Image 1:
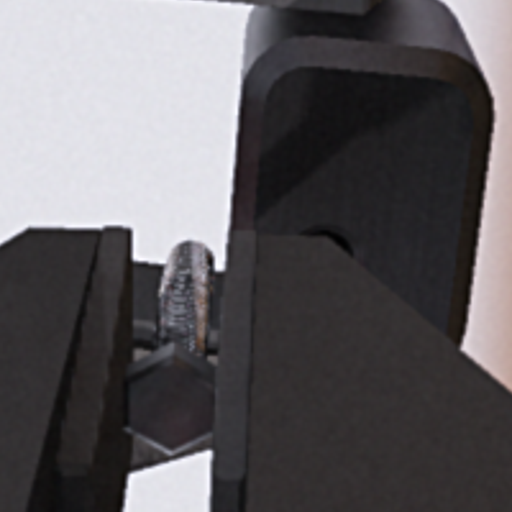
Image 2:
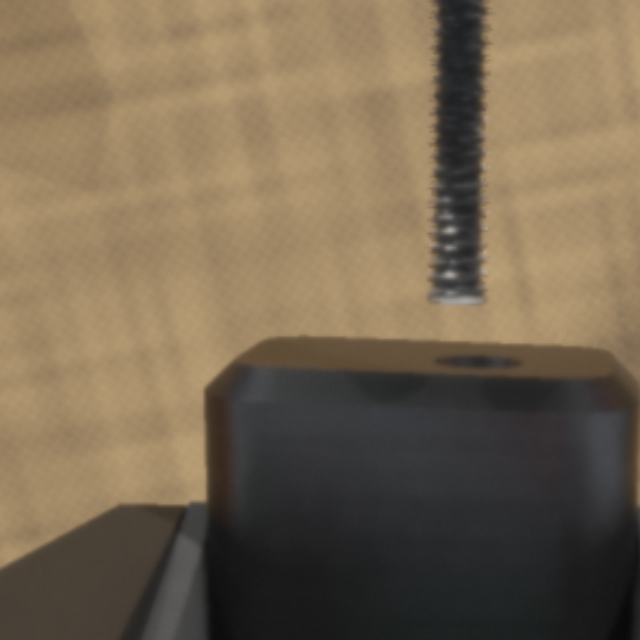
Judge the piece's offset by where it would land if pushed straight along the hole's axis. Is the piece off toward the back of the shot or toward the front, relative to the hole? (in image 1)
Toward the front
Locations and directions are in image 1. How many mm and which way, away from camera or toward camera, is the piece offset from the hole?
1.3 mm toward the camera.
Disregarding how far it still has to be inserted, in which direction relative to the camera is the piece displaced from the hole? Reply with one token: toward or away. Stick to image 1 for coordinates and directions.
toward
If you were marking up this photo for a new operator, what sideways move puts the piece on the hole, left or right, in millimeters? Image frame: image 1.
Right, 10.9 mm
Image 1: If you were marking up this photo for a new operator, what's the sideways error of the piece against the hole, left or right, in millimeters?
Left, 10.9 mm
